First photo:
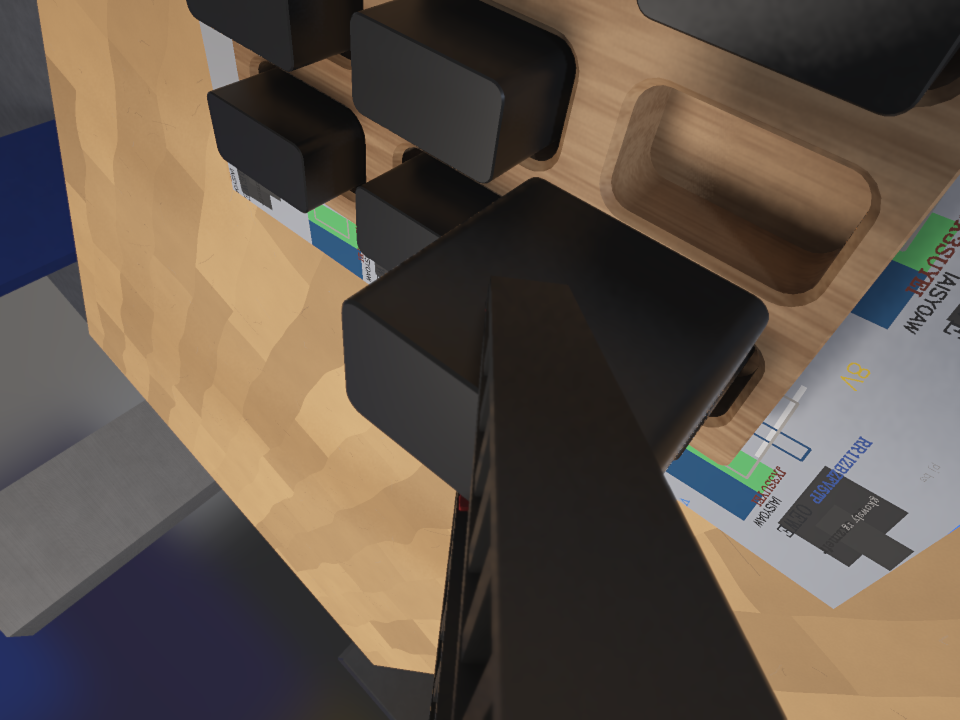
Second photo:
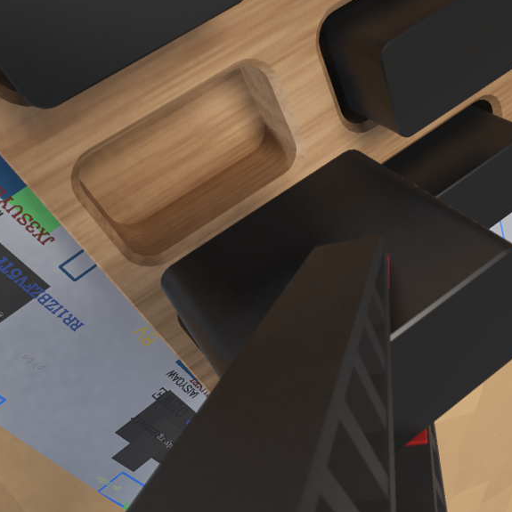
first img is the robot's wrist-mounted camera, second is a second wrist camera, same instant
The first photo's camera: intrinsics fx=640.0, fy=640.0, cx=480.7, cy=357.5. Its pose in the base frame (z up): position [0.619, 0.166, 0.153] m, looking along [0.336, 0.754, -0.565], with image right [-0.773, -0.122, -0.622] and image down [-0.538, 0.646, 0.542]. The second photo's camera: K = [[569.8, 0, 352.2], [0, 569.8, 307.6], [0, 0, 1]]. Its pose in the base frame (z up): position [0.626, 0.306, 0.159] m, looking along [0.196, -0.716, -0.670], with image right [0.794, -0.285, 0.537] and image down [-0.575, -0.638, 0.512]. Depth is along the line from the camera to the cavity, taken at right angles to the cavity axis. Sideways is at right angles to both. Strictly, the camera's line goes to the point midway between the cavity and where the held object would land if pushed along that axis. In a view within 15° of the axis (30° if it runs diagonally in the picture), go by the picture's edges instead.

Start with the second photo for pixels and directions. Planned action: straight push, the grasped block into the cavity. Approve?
Yes. It's lined up and straight, so push it straight in.
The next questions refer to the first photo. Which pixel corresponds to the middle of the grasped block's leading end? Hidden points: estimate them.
[621, 289]
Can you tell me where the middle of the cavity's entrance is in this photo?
[721, 196]
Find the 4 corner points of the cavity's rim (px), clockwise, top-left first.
[639, 77], [884, 189], [799, 309], [600, 201]
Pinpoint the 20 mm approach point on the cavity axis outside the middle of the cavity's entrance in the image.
[678, 238]
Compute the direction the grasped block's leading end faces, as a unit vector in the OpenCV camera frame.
[0.62, -0.54, 0.57]
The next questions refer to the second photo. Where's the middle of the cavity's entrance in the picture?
[200, 167]
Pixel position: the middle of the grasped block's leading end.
[284, 253]
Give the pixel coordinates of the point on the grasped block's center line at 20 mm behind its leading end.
[338, 306]
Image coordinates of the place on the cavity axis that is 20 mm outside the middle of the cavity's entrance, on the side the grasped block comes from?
[233, 199]
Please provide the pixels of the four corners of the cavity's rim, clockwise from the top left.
[67, 172], [262, 57], [306, 163], [144, 269]
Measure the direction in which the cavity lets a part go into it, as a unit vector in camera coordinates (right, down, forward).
[-0.54, -0.51, 0.67]
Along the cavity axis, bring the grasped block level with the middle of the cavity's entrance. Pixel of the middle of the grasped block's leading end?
[204, 174]
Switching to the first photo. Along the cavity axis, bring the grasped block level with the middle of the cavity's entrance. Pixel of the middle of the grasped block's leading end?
[725, 188]
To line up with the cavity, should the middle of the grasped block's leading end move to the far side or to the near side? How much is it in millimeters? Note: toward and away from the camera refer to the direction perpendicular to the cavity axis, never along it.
2 mm to the far side
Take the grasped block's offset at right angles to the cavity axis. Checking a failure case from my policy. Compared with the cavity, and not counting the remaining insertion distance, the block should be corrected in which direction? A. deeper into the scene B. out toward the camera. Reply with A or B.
A
